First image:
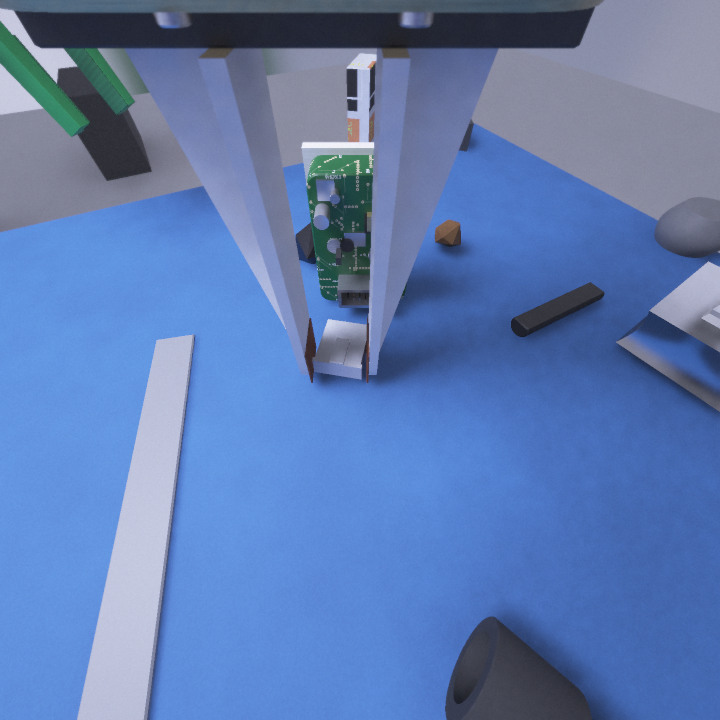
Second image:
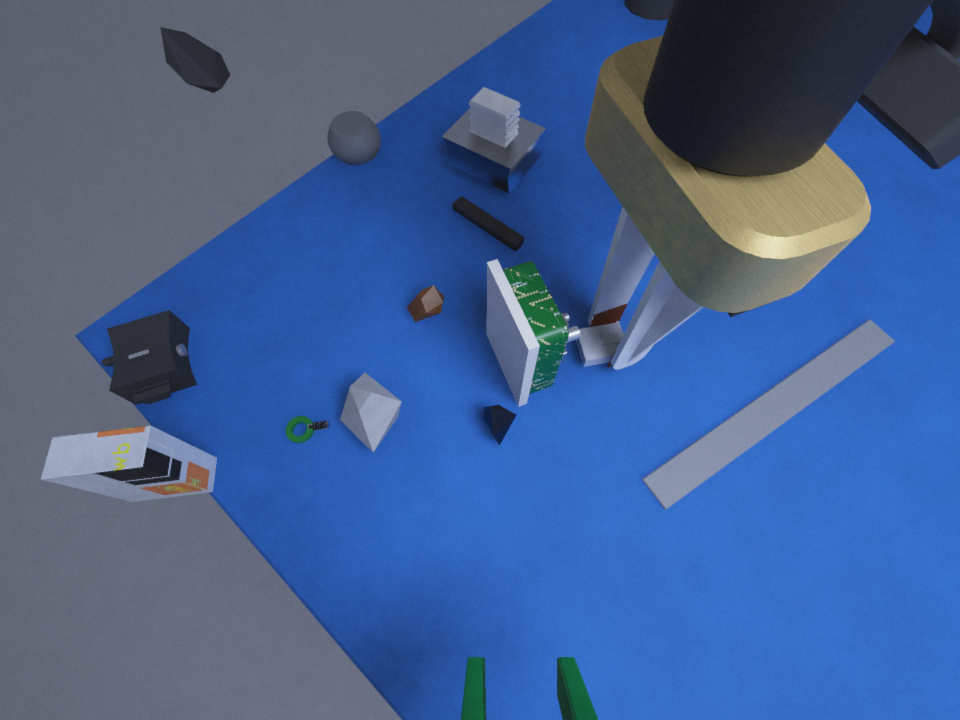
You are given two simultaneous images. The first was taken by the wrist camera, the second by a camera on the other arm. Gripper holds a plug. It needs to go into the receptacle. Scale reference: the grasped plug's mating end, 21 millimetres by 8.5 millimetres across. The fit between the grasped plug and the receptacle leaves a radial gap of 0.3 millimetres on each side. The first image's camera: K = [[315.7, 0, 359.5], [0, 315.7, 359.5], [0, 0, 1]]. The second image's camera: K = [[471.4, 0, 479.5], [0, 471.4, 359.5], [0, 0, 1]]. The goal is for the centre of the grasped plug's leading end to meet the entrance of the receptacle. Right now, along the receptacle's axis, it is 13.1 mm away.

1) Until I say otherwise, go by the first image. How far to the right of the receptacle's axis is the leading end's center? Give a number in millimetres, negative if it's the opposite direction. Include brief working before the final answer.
Leading end at (349, 327), receptacle at (362, 299)
Gap along the axis ≈ 13.1 mm
Pushed straight in, it lands at (349, 308)
Its miss has a component of 12.9 px left
Scale that way ≈ 1.94 px/mm
Offset = 12.9 / 1.94 = 6.6 mm
Final answer: -6.6
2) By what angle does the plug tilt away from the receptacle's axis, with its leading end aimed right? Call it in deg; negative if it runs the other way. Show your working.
Leading end at (349, 327)
20 mm back along its center line: (340, 359)
If it were straight, that would be at (348, 360)
The difference has a component of 8.2 px left
At about 2.15 px/mm, that's 8.2 / 2.15 = 3.8 mm
Its back end leans asin(3.8 / 20) = 11° that way, so its leading end points right
Final answer: 11
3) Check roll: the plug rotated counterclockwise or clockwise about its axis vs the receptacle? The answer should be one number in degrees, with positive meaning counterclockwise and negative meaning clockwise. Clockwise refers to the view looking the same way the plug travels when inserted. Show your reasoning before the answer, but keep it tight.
Across its leading end, its midline runs from (328, 324) to (369, 330)
Matched to the receptacle, that would run from (328, 324) to (369, 330)
So it's rolled about 0°
Final answer: 0
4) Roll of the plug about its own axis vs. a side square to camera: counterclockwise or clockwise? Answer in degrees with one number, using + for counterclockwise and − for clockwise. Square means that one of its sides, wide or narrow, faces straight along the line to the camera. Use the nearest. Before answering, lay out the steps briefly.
Across its leading end, its midline runs from (328, 324) to (369, 330)
Square to the camera, that would run from (328, 321) to (369, 333)
So it's rolled about 12° counterclockwise
Final answer: 12
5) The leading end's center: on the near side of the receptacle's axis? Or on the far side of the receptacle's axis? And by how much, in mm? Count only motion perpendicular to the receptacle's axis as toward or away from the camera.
Far side, 7.0 mm
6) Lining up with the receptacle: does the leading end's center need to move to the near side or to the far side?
Near side
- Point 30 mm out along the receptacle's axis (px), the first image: (362, 346)
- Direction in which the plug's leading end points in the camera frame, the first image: [0.19, -0.79, 0.58]
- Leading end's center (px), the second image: (579, 348)
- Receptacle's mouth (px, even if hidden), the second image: (556, 340)
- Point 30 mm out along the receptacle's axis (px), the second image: (602, 324)
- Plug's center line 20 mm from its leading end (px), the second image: (612, 342)
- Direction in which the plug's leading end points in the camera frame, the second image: [-0.99, 0.16, -0.05]
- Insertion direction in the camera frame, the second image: [-0.94, 0.32, -0.15]
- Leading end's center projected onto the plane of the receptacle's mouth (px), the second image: (559, 355)
